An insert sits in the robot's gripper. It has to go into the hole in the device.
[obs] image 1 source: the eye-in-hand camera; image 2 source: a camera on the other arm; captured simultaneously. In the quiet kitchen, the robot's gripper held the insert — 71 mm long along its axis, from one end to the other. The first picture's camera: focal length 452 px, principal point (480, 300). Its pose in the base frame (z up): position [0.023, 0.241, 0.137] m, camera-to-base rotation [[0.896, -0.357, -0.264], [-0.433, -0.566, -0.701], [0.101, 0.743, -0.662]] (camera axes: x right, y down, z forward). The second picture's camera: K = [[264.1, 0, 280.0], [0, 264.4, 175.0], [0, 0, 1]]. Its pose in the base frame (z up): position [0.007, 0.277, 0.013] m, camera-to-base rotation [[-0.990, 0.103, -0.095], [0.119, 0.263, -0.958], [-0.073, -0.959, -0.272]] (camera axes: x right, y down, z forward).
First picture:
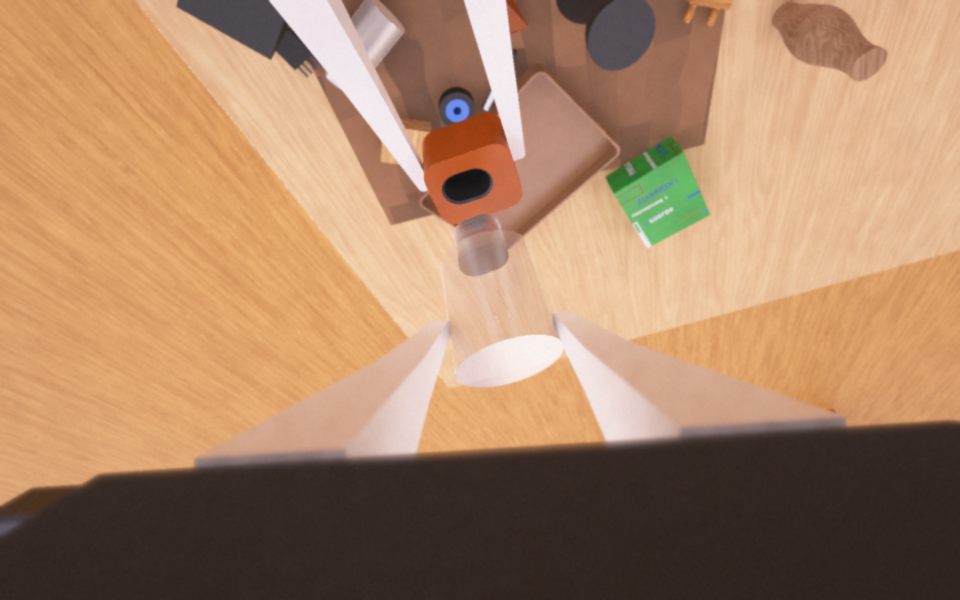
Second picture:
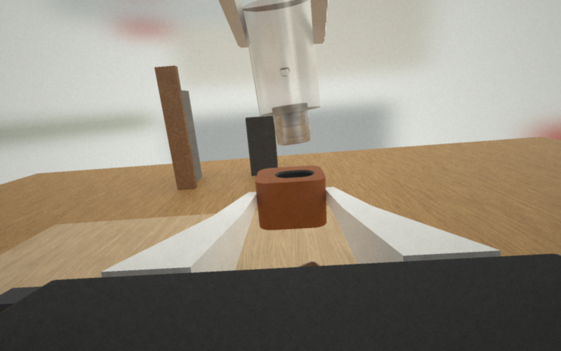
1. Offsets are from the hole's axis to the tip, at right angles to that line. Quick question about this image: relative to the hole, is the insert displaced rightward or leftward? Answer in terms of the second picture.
It's displaced rightward.
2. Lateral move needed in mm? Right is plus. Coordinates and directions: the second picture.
-0.9 mm
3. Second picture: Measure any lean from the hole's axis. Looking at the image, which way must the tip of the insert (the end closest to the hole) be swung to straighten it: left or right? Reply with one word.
left
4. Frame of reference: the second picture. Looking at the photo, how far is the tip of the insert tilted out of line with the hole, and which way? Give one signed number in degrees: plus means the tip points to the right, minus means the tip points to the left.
4°
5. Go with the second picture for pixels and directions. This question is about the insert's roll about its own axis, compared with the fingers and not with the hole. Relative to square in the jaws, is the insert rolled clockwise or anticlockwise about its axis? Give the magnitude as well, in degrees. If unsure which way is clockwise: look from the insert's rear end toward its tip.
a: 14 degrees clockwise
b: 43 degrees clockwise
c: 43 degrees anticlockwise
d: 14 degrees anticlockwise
d
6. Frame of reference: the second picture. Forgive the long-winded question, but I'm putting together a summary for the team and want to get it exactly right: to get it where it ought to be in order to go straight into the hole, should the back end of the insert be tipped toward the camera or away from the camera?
Away
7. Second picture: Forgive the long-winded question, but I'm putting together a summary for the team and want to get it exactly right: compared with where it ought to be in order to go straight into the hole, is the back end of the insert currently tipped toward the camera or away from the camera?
Toward
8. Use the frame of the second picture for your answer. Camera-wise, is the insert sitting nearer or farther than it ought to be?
farther
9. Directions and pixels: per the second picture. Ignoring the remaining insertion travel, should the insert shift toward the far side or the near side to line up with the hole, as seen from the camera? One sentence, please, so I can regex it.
It should shift toward the near side.
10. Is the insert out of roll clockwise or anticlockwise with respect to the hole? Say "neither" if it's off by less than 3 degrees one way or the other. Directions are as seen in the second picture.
neither
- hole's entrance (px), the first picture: (467, 186)
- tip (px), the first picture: (476, 229)
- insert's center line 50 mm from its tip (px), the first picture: (497, 314)
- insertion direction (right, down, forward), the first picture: [-0.10, -0.75, 0.65]
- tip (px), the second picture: (294, 141)
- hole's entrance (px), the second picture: (294, 173)
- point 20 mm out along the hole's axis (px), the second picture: (292, 138)
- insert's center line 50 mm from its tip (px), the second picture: (282, 48)
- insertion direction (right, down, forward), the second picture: [0.07, 0.96, 0.26]
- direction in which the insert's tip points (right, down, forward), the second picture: [0.14, 0.94, 0.31]
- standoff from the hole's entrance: 16.5 mm
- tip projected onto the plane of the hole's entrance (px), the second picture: (295, 169)
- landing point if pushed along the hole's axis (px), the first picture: (472, 205)
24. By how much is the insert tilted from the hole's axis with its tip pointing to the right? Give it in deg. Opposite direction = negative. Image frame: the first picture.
-3
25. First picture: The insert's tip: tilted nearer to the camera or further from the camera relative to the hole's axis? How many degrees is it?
further, 4 degrees
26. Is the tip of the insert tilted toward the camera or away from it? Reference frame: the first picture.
away
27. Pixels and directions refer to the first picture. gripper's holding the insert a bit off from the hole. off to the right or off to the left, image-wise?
to the right
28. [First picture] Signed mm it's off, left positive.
-1.0 mm
